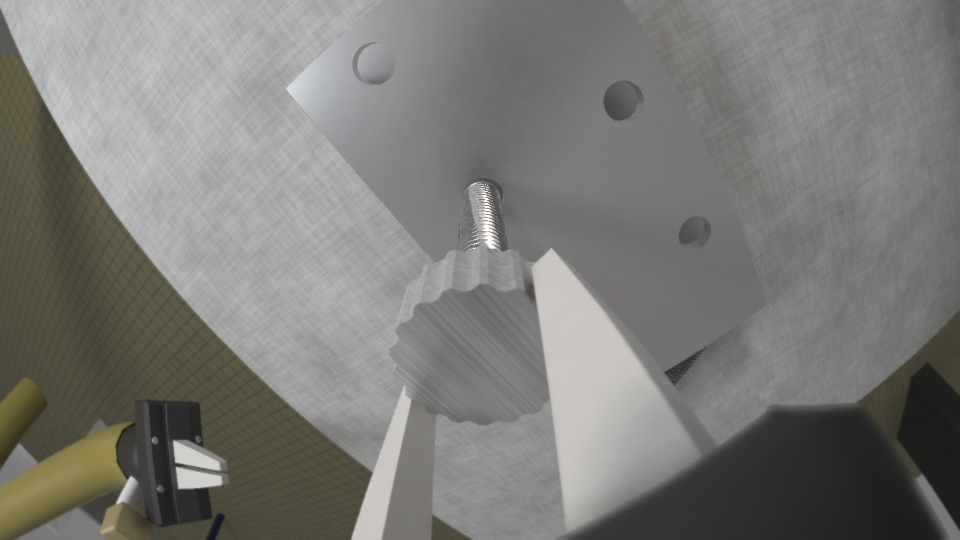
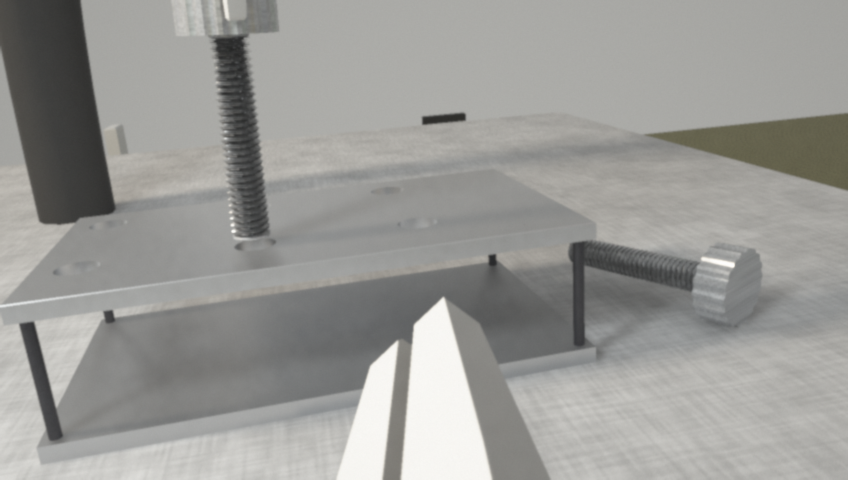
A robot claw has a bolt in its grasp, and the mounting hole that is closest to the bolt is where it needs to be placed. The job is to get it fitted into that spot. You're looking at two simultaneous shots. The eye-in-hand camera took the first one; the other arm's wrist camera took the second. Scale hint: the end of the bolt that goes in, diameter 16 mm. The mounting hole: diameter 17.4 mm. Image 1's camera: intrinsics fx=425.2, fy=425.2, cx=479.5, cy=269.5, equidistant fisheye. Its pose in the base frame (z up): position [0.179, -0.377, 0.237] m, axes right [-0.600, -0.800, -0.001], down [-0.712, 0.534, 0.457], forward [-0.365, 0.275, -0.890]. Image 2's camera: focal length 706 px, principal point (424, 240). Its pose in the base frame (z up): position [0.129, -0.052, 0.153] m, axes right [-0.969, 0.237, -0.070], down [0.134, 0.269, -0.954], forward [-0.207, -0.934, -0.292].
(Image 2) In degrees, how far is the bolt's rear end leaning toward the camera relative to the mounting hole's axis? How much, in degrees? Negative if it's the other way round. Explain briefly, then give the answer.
If it were straight, the bolt would be seen about 75° from end-on
It's seen about 74° from end-on
Its rear end leans 75 - 74 = 1° toward the camera, so its tip points away from the camera
Answer: 1
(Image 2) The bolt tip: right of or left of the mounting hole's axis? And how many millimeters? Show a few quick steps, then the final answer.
Tip at (251, 236), mounting hole at (255, 244)
Gap along the axis ≈ 3.8 mm
Pushed straight in, it lands at (253, 244)
Its miss has a component of 2.2 px left
Scale that way ≈ 2.44 px/mm
Offset = 2.2 / 2.44 = 0.9 mm
Answer: Left, 0.9 mm
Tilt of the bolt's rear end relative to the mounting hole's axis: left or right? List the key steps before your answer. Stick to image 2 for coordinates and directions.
Tip at (251, 236)
50 mm back along its center line: (238, 116)
If it were straight, that would be at (234, 116)
The difference has a component of 3.8 px right
At about 2.58 px/mm, that's 3.8 / 2.58 = 1.5 mm
Its rear end leans asin(1.5 / 50) = 2° that way, so its tip points left
Answer: Right
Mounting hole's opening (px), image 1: (483, 198)
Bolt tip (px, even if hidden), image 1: (481, 199)
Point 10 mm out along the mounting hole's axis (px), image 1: (483, 206)
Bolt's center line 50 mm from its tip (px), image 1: (482, 256)
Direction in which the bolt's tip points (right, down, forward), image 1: [0.00, -0.49, 0.87]
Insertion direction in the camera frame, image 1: [0.00, -0.46, 0.89]
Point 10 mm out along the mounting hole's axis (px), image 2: (252, 221)
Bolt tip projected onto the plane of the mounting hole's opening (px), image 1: (481, 196)
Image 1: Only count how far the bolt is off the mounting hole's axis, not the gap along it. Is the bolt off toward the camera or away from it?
toward
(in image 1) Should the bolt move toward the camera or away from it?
away
